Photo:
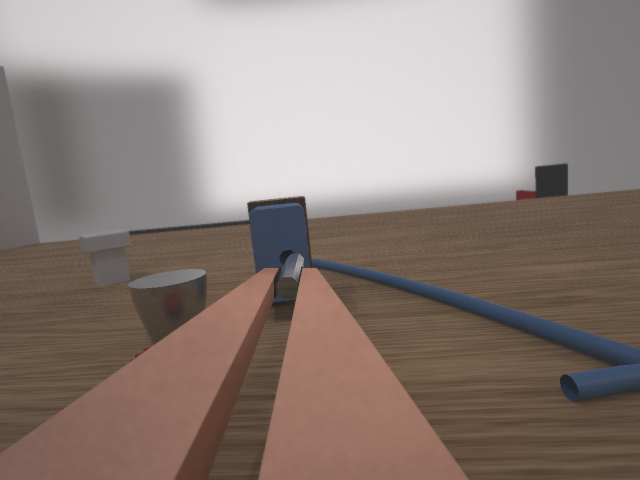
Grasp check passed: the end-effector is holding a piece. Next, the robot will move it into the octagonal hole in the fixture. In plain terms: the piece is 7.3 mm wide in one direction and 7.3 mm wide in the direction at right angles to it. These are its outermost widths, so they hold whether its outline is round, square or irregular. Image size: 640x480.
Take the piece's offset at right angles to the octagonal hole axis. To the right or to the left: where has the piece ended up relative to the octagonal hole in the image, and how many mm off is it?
To the right, 3.0 mm
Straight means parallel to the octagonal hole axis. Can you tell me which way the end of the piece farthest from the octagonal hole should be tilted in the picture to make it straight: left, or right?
Right
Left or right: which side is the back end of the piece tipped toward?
Left
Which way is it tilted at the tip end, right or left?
right
